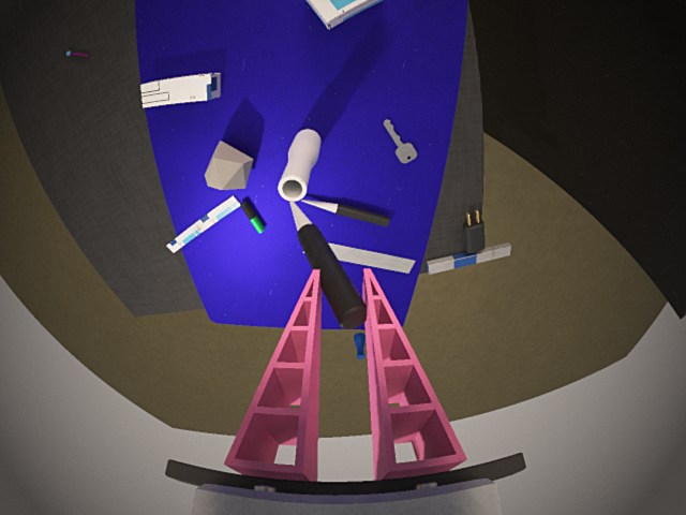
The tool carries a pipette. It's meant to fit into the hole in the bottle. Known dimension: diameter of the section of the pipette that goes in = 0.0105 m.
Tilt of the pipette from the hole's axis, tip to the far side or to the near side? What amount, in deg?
Far side, 8°
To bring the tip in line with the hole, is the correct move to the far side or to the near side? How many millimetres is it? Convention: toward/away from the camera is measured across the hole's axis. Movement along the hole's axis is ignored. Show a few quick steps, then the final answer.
Tip at [291, 201], hole at [292, 188]
Gap along the axis ≈ 10.1 mm
Pushed straight in, it lands at [293, 194]
Its miss has a component of 5.4 px to the far side
Scale that way ≈ 1.25 px/mm
Offset = 5.4 / 1.25 = 4.3 mm
Answer: Near side, 4.3 mm
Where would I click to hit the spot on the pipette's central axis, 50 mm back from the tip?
[312, 240]
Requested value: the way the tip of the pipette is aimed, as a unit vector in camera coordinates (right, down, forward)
[-0.36, -0.58, 0.73]
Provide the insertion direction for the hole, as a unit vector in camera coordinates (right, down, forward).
[0.00, -0.63, 0.78]
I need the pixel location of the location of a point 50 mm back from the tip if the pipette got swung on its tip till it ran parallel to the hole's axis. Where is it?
[279, 245]
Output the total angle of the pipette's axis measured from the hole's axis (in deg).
21°
